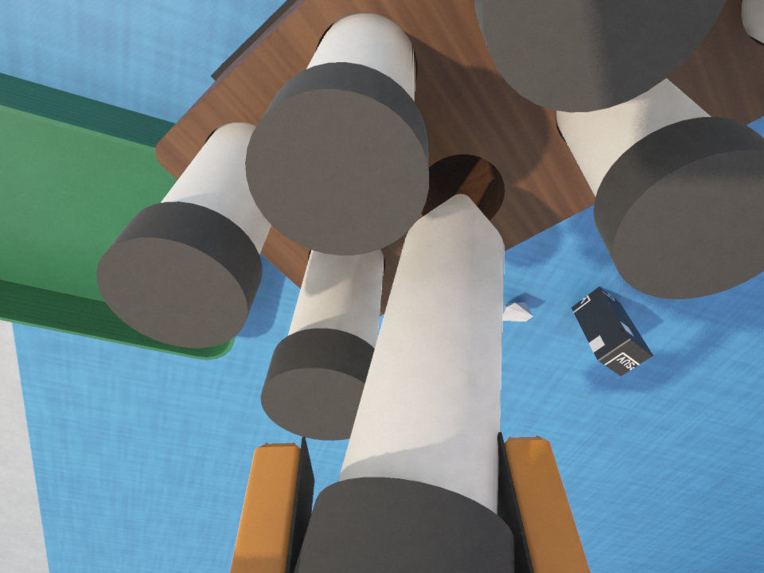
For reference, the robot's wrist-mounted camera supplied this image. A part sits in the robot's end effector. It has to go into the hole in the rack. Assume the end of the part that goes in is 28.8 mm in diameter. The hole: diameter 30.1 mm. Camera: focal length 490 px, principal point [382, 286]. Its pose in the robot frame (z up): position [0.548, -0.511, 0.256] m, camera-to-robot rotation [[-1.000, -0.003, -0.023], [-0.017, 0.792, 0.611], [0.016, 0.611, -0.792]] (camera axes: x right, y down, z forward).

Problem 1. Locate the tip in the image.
[460, 203]
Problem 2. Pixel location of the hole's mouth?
[459, 195]
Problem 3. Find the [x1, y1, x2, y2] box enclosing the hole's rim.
[415, 154, 504, 231]
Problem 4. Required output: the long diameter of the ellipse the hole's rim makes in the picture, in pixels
89
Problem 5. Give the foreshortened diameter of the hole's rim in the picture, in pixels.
76
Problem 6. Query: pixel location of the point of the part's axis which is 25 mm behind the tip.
[453, 249]
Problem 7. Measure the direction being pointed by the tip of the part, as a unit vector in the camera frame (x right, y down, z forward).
[0.20, -0.66, 0.72]
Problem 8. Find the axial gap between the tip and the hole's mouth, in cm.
0.74
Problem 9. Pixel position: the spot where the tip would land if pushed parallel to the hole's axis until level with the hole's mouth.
[459, 192]
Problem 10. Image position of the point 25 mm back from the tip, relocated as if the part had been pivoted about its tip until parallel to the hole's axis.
[466, 248]
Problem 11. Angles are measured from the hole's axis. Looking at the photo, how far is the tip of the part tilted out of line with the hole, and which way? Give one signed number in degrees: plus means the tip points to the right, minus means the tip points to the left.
8.4°
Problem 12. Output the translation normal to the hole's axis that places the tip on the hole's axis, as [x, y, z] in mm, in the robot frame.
[-0.4, 1.2, 0.0]
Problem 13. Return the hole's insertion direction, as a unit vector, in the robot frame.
[-0.07, -0.06, -1.00]
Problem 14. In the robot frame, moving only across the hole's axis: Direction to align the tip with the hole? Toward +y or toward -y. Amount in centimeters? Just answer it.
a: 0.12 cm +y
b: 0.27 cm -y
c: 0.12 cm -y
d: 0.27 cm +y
a
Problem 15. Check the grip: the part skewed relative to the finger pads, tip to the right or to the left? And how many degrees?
12.3° right
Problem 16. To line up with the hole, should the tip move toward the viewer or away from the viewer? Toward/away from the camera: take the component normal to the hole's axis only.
Away
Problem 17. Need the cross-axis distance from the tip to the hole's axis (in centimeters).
0.13
